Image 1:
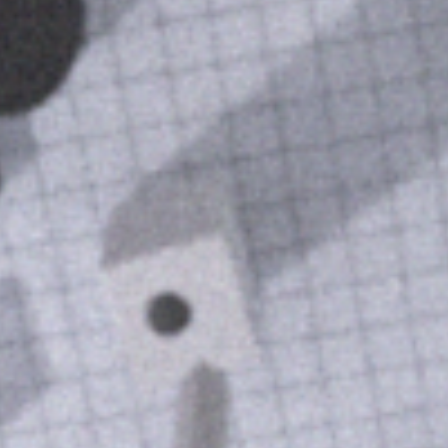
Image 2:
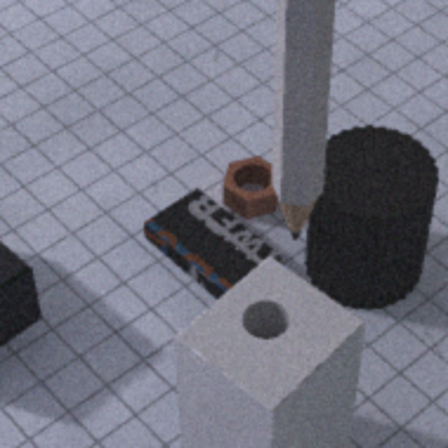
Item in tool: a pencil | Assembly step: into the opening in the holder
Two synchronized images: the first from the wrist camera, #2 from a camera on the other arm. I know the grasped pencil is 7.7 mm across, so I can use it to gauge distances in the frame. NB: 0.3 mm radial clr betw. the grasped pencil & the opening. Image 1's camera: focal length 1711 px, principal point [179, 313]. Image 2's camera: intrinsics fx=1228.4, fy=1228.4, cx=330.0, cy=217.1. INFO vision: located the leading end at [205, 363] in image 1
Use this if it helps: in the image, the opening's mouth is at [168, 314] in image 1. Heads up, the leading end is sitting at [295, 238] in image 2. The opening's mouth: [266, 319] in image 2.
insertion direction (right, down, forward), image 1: [0.02, -0.30, 0.95]
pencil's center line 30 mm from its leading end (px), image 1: [201, 432]
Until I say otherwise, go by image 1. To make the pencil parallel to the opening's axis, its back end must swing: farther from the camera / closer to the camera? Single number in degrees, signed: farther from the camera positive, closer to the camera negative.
0
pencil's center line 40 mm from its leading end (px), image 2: [304, 37]
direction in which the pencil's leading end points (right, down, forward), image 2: [-0.05, 0.67, 0.74]
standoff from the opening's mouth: 28 mm
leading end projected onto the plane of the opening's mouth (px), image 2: [289, 343]
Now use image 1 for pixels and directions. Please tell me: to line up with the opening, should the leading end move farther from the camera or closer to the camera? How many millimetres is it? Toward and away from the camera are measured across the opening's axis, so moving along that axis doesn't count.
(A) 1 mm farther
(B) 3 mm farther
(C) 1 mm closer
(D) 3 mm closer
A
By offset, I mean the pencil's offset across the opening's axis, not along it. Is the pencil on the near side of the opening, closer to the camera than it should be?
Yes
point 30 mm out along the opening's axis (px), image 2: [270, 204]
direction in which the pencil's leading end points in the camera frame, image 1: [0.03, -0.30, 0.95]
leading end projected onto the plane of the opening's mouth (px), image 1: [205, 310]
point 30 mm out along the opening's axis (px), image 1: [164, 371]
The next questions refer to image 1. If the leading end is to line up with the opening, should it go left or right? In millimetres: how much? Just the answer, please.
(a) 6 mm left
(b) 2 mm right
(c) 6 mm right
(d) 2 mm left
a
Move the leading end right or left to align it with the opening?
left
